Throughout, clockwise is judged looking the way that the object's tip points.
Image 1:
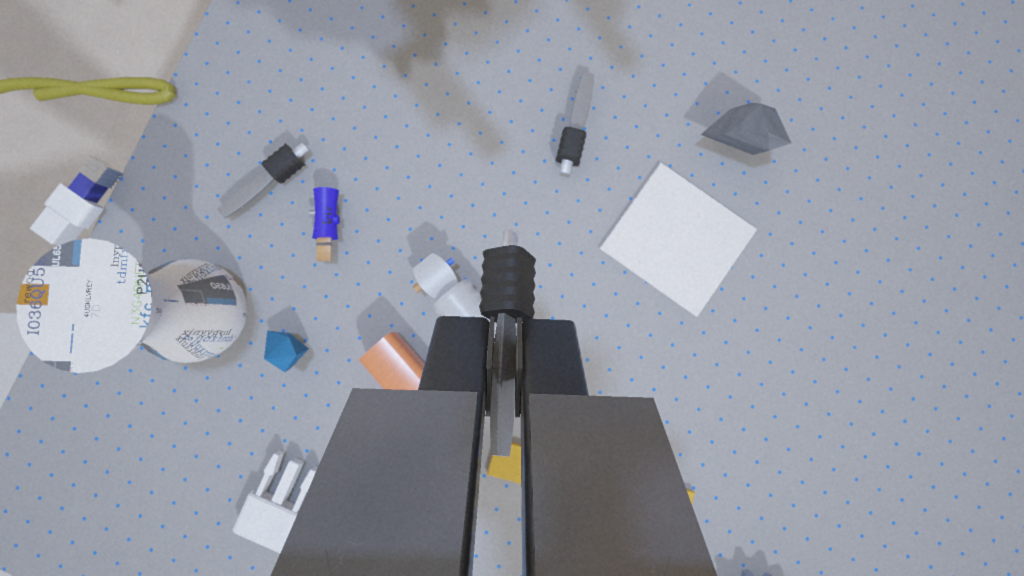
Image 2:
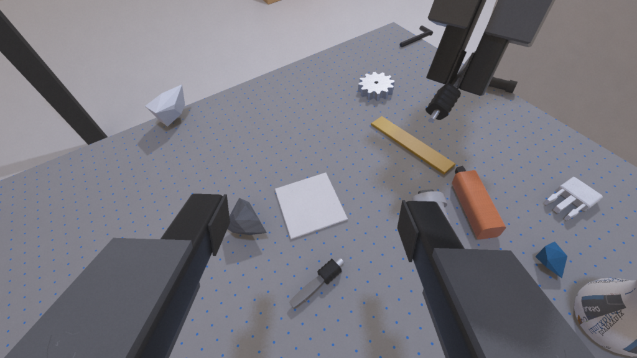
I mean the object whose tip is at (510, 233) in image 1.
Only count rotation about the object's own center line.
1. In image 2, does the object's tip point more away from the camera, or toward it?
Toward
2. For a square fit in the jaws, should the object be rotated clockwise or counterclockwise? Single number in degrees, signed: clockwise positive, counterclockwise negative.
+28
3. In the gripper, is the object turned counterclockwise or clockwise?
Counterclockwise
